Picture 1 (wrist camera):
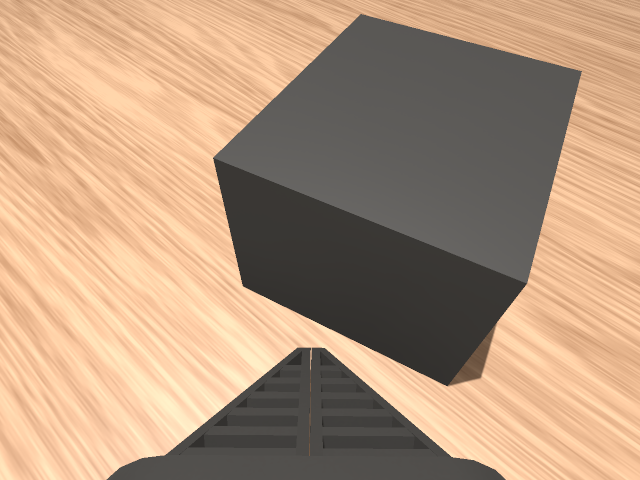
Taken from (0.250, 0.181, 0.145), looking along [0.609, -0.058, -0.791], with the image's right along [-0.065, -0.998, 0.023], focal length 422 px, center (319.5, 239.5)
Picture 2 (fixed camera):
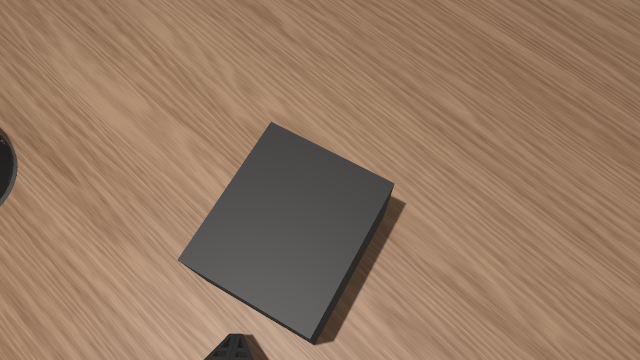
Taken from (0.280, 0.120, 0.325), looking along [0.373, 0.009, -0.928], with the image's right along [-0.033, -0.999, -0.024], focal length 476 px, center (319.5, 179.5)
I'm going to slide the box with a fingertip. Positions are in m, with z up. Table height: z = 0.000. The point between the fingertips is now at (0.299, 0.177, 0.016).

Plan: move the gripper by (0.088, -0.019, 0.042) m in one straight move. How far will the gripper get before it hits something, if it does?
About 0.019 m
